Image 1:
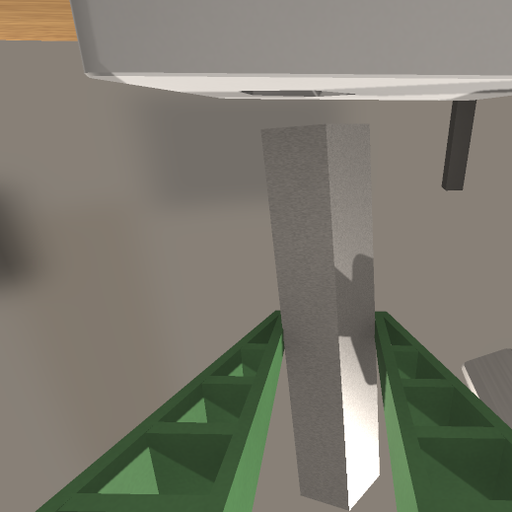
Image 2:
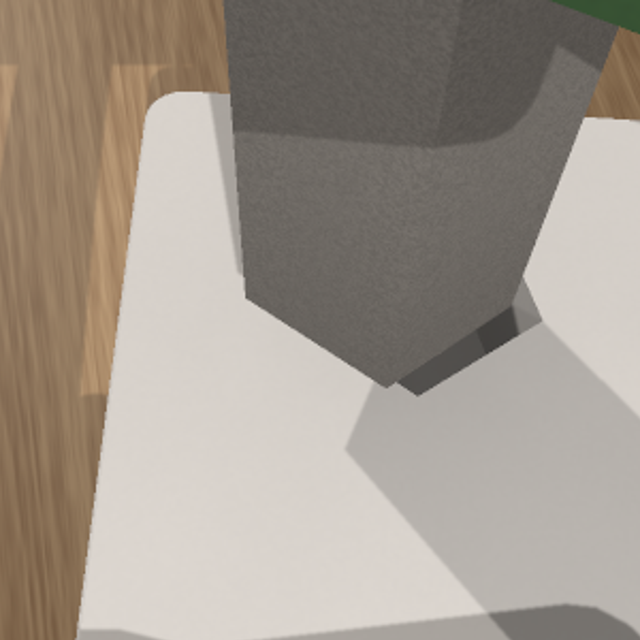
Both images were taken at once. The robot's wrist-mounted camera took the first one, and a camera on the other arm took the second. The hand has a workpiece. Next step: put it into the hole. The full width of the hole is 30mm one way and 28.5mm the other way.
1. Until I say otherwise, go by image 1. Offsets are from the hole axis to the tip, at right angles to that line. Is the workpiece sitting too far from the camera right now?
Yes
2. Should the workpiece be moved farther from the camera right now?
No
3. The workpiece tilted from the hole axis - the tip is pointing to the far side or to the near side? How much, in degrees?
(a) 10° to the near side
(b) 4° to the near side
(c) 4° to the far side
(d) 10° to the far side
c
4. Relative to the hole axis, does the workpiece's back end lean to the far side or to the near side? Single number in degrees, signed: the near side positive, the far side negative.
4
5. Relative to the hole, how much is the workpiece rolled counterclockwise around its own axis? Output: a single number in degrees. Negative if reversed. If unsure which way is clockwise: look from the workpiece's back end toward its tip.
3
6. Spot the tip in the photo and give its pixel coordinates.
(313, 127)
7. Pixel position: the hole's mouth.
(296, 93)
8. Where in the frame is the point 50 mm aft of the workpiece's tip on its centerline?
(325, 298)
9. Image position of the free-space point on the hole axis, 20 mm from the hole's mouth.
(298, 174)
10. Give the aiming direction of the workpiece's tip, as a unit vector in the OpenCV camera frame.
[-0.06, -0.95, -0.30]
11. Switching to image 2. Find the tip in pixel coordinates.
(379, 264)
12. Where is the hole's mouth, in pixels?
(416, 281)
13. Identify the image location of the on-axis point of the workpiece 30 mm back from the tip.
(410, 58)
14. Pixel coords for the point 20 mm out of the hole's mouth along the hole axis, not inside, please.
(427, 161)
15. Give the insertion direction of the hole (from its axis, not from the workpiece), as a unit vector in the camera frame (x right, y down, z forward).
[-0.12, 0.40, 0.91]
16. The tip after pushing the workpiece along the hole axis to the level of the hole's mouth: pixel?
(378, 308)
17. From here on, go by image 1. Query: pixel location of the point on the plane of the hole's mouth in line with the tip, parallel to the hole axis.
(313, 94)
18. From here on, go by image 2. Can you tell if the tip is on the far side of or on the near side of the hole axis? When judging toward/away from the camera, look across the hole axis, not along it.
Near side
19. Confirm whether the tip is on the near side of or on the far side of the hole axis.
Near side
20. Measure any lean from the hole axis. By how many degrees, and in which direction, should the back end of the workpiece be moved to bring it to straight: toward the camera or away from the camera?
4°, away from the camera
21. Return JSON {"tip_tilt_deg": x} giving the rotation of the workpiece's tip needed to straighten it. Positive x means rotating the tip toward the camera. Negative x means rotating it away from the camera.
{"tip_tilt_deg": 4}
